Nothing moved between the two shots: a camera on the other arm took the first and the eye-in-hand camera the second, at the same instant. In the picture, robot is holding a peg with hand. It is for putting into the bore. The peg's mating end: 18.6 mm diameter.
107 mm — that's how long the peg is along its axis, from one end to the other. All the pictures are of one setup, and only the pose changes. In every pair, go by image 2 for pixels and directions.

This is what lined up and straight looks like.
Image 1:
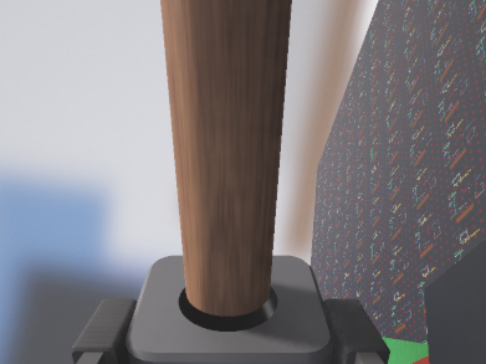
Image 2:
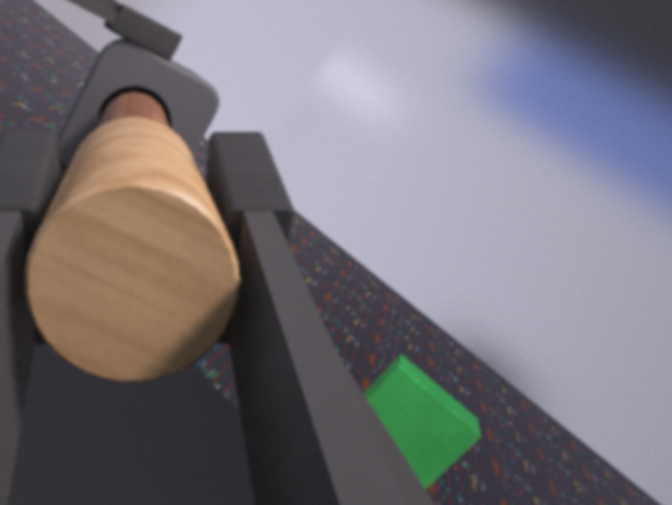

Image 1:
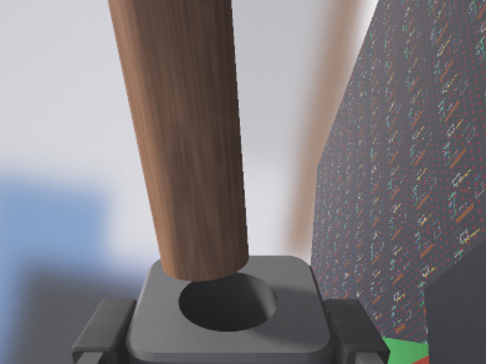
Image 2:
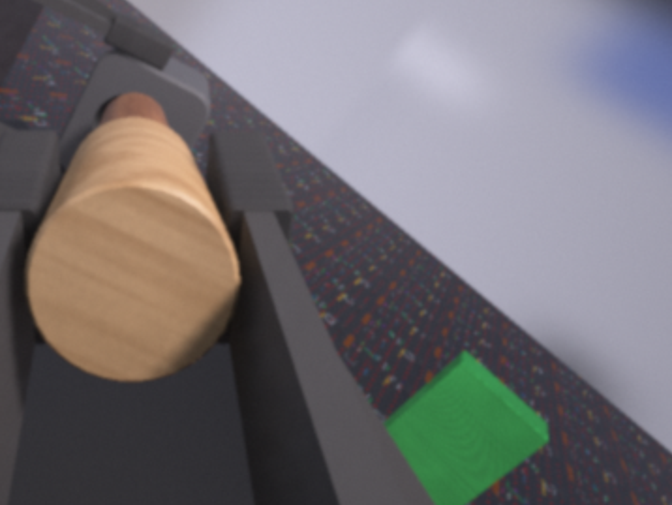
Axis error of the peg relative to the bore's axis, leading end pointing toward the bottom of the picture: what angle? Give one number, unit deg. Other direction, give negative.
2
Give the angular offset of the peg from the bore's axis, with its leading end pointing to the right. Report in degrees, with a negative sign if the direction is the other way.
-7
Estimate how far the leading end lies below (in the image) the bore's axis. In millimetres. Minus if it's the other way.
-3.7
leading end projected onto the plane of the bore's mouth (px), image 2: (137, 118)
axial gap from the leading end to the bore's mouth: 9.6 mm

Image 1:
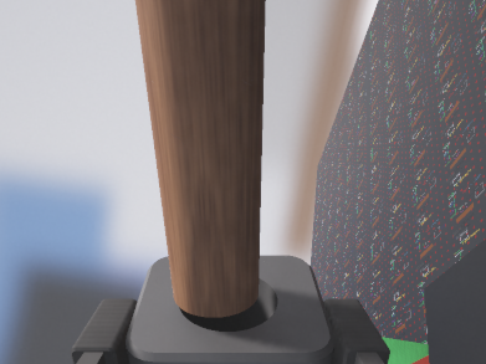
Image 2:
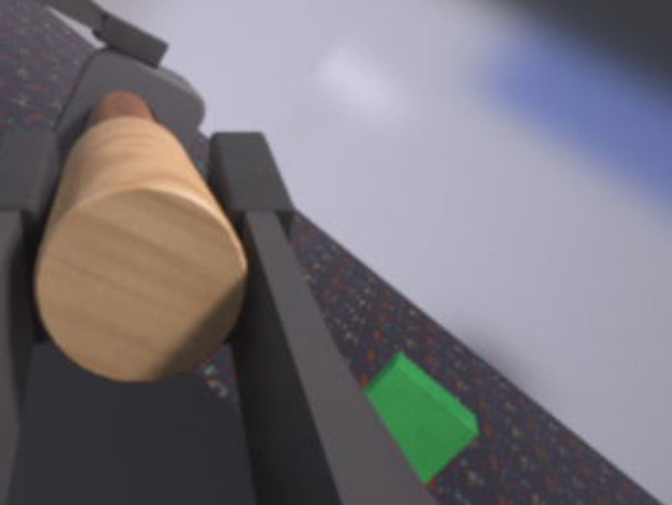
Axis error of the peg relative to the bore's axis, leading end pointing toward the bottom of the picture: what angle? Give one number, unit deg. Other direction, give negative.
0
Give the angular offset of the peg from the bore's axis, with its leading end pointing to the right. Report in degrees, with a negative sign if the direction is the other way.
-3
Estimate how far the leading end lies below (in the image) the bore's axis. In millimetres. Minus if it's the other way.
-2.9
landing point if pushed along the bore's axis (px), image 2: (120, 121)
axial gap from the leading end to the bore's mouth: 2.9 mm
